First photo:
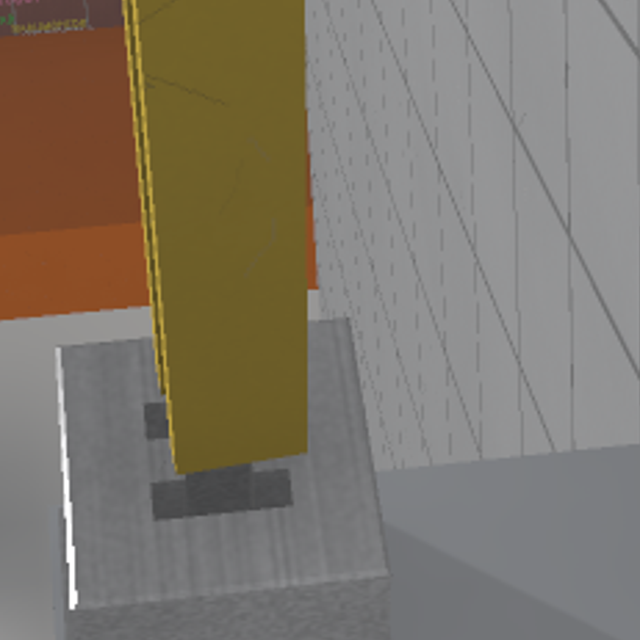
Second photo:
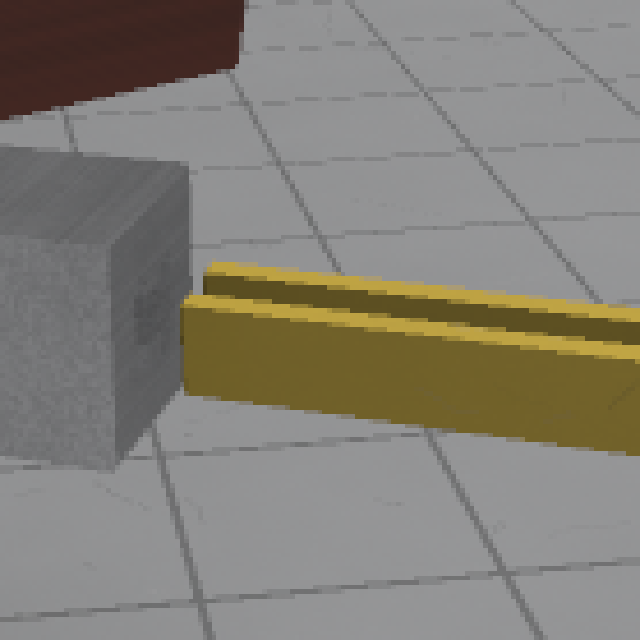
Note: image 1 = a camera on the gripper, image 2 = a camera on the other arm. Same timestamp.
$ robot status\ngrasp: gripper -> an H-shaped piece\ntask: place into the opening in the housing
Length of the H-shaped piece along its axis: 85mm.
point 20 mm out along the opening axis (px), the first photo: [208, 300]
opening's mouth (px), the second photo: [154, 314]
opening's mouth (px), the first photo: [217, 454]
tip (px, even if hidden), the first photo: [231, 412]
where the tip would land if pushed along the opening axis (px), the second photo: [158, 322]
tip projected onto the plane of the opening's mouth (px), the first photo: [232, 441]
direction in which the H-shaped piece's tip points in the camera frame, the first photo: [0.00, 0.66, 0.75]
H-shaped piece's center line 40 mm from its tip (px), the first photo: [213, 62]

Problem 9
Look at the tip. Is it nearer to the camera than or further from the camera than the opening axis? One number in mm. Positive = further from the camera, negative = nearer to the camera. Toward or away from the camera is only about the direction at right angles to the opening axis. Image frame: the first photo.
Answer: 1

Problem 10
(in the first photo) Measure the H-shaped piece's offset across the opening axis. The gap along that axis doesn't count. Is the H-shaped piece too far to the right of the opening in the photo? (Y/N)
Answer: Y

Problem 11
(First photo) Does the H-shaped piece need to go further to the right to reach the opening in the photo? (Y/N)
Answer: N

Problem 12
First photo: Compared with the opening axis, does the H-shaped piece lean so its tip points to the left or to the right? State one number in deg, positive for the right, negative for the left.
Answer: 0
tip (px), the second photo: [195, 326]

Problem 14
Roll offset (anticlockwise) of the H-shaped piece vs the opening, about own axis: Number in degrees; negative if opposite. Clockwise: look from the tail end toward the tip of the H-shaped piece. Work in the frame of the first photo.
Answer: 4
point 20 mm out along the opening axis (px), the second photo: [349, 338]
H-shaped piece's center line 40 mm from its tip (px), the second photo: [602, 377]

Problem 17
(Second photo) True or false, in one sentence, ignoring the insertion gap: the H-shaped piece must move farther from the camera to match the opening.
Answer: False, it must not move farther from the camera.

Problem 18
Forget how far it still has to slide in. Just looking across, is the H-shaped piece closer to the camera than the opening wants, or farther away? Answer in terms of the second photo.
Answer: farther away
